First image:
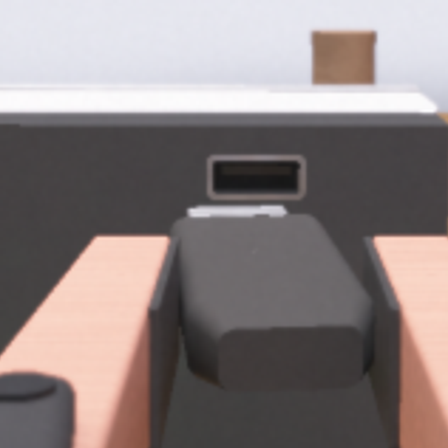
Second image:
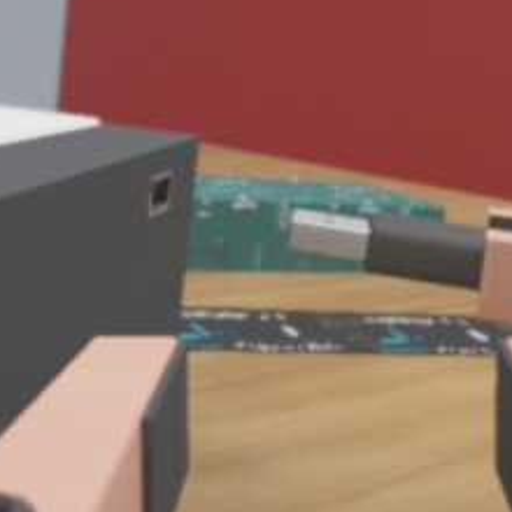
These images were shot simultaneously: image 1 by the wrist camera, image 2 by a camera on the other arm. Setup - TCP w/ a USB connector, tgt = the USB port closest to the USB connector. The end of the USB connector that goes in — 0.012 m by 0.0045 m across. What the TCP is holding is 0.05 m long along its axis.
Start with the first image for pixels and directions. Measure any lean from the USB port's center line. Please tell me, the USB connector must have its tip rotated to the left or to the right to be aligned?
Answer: To the right.

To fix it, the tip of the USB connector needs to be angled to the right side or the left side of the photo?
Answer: It needs to be angled to the right side.

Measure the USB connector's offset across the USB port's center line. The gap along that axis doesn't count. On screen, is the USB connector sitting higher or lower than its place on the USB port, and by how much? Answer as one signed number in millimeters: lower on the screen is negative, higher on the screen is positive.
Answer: -2 mm

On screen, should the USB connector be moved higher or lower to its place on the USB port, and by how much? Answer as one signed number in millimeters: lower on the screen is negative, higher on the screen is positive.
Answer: +2 mm

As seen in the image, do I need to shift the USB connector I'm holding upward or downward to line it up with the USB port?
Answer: upward

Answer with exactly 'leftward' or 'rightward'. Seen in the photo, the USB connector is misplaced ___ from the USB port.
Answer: leftward

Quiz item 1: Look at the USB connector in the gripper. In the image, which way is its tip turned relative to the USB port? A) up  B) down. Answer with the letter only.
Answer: A
